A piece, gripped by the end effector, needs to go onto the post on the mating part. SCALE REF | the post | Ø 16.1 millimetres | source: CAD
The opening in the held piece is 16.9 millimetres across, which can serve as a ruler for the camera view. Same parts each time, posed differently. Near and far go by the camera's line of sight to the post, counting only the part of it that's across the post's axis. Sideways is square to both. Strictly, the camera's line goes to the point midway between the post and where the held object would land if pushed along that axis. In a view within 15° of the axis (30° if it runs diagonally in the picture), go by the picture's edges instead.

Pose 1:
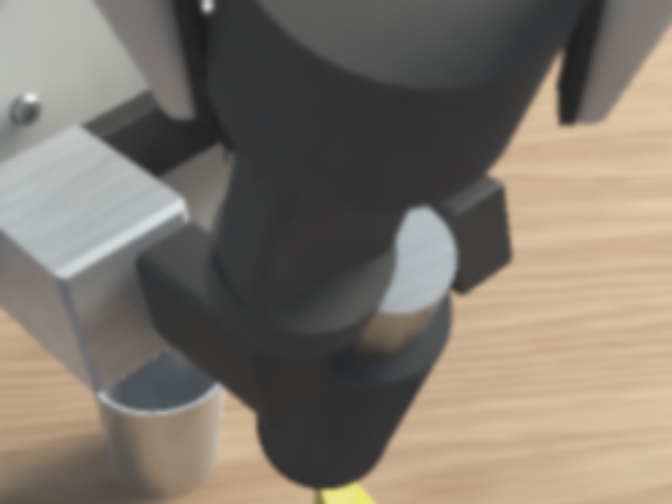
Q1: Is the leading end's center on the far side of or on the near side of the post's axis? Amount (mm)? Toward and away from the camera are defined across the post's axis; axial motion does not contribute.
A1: near side, 8.2 mm

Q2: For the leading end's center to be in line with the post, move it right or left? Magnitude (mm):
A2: right, 10.9 mm

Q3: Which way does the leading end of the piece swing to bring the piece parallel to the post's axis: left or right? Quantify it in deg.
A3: right, 2 deg
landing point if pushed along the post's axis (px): (292, 282)

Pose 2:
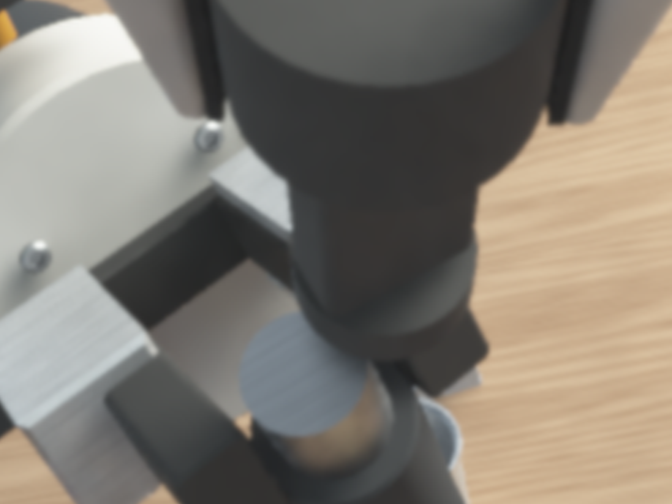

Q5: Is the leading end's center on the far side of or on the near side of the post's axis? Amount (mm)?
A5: far side, 5.5 mm

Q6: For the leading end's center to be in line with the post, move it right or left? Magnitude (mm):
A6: left, 14.1 mm

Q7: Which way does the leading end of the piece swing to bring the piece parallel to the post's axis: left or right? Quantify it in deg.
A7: right, 9 deg
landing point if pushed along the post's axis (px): (386, 282)
